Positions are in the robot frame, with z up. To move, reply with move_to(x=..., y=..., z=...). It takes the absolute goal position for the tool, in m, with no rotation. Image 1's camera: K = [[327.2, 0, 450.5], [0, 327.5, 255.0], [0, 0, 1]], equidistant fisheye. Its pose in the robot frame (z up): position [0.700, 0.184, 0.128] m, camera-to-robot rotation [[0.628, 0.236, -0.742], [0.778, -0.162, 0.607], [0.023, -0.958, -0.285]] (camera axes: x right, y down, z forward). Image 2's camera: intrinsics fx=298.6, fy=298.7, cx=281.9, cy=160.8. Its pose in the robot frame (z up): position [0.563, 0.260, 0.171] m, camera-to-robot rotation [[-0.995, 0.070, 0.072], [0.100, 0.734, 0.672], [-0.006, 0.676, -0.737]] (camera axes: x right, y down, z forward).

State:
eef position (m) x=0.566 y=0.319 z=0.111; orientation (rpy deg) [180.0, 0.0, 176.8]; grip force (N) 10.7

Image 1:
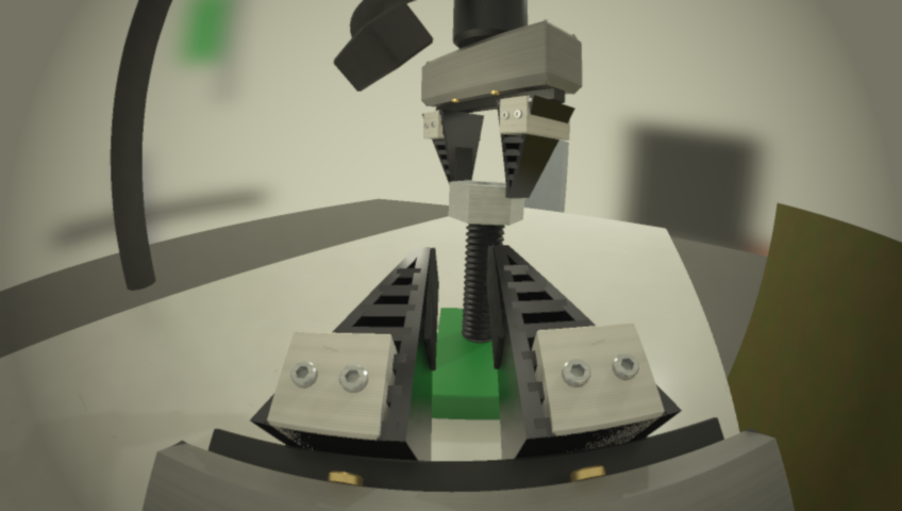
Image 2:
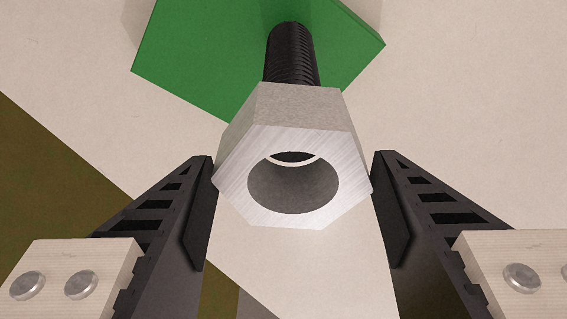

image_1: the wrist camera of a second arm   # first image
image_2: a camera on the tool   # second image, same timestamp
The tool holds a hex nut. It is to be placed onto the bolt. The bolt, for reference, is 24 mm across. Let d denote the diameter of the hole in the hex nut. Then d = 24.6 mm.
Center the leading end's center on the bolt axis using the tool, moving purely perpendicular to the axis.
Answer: move_to(x=0.566, y=0.319, z=0.111)
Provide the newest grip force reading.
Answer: 10.7 N
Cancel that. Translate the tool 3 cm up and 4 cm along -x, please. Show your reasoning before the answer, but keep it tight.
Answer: Now at x=0.566 y=0.319 z=0.111
Move by x=-0.040 y=0.000 z=0.030
x: 0.566 - 0.040 = 0.526
y: 0.319 + 0.000 = 0.319
z: 0.111 + 0.030 = 0.141
Answer: move_to(x=0.526, y=0.319, z=0.141)
